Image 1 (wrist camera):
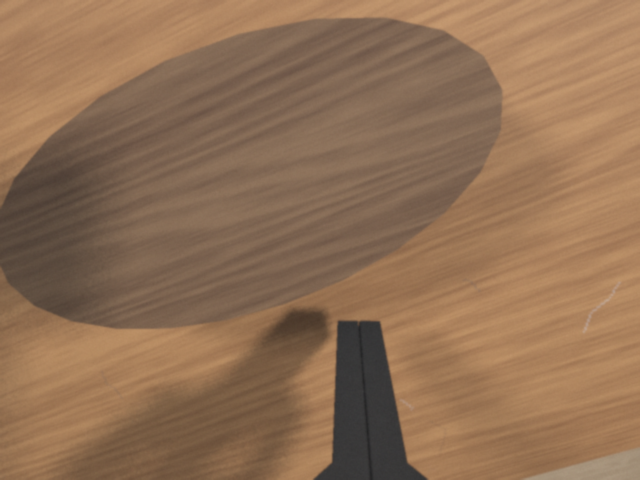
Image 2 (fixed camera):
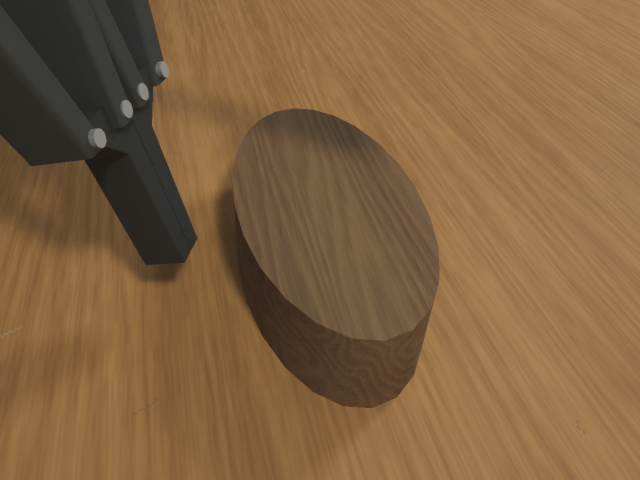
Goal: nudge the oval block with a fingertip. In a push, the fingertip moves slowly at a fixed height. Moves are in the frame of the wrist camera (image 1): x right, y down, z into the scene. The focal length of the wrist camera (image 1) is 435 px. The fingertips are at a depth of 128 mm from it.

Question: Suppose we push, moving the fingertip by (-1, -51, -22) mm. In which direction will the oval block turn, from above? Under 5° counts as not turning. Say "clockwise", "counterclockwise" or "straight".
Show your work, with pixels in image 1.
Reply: The push goes from (357, 336) to (360, 145).
In image 1, it goes mostly up.
The center of mass is at (242, 179). Projected to the push's height, it's at (236, 188).
The push's line passes right of the center of mass.
Pushing up, right of the center of mass, turns it counterclockwise.
Answer: counterclockwise

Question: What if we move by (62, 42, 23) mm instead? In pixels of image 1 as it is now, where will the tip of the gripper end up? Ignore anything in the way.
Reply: (531, 443)

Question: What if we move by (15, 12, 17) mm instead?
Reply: (398, 360)
